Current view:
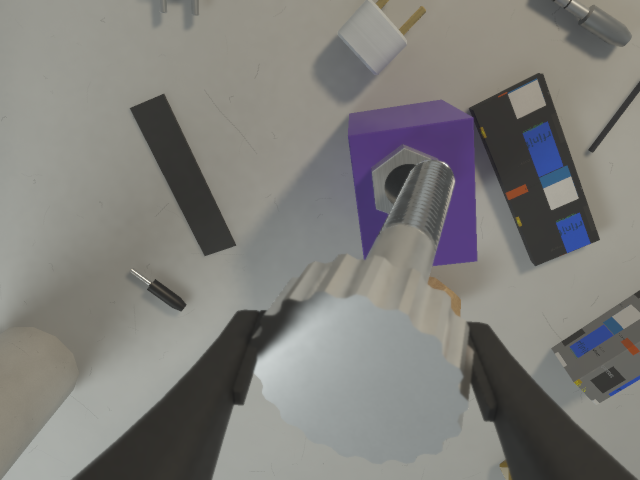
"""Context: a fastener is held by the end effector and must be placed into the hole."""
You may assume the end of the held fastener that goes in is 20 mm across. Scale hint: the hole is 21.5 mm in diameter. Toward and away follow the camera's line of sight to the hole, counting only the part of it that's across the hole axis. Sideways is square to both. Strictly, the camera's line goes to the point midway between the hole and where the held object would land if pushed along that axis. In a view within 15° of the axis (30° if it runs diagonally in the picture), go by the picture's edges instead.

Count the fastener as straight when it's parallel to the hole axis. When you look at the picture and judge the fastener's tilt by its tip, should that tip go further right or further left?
The tip should go further left.
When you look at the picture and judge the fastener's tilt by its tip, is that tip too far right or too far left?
The tip is too far right.
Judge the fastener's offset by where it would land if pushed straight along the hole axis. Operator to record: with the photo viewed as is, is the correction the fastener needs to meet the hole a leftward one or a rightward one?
Leftward
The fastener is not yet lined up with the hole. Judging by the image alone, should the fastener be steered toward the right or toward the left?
Toward the left
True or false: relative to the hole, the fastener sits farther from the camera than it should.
False
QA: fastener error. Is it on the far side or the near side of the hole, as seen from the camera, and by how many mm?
Near side, 1.4 mm
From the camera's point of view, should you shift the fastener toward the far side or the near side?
The far side
